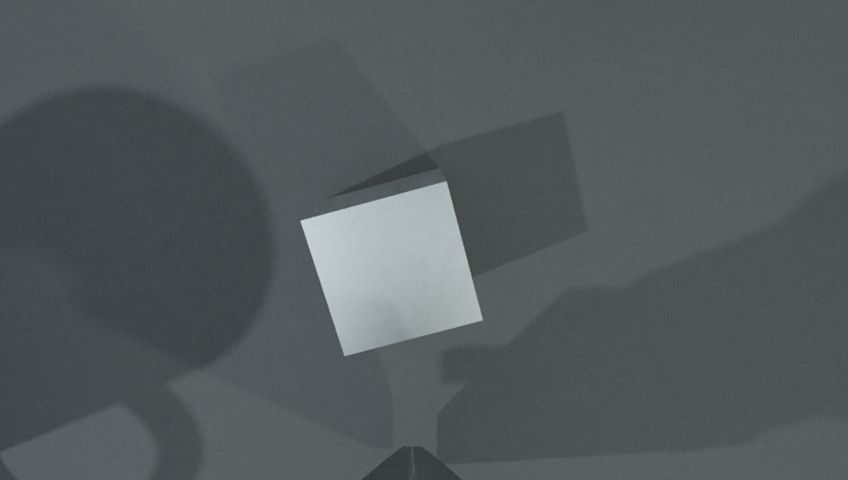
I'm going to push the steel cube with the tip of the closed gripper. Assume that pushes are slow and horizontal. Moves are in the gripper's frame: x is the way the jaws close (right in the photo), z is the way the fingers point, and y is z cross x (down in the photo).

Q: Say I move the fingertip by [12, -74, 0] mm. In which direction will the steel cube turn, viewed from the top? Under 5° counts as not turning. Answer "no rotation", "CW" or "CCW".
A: CCW
